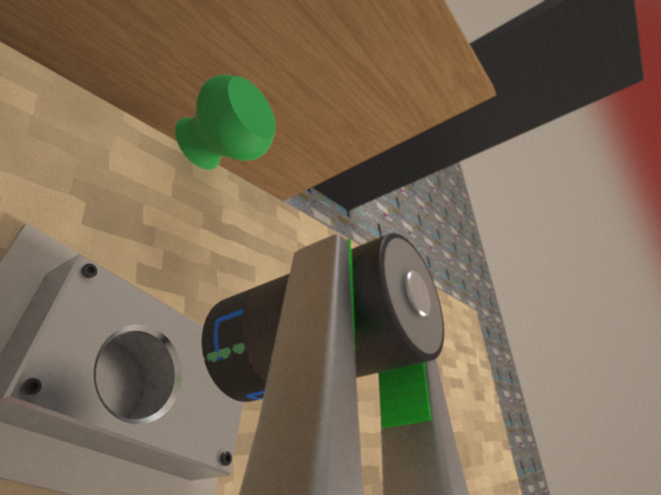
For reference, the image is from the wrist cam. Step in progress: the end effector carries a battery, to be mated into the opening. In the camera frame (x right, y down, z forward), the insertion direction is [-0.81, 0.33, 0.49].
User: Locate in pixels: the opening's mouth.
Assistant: (141, 372)
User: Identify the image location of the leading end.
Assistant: (242, 348)
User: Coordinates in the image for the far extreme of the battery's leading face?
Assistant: (274, 337)
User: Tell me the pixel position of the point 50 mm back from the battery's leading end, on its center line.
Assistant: (377, 305)
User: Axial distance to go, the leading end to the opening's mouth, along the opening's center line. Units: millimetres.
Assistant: 60 mm
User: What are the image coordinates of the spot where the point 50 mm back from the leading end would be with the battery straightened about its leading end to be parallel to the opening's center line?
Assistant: (378, 305)
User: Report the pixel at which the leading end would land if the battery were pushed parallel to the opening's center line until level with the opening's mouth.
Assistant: (129, 382)
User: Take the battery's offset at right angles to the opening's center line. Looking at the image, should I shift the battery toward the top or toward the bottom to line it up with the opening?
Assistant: Shift it toward the top of the image.
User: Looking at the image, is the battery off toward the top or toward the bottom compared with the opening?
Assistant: It's off toward the bottom of the image.
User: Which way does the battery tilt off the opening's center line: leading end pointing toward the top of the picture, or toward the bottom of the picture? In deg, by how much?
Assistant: 0°
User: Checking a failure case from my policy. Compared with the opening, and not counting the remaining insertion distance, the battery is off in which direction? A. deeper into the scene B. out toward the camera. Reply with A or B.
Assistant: B
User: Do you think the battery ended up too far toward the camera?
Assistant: Yes
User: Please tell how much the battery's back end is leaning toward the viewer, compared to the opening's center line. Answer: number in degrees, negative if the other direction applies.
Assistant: 0
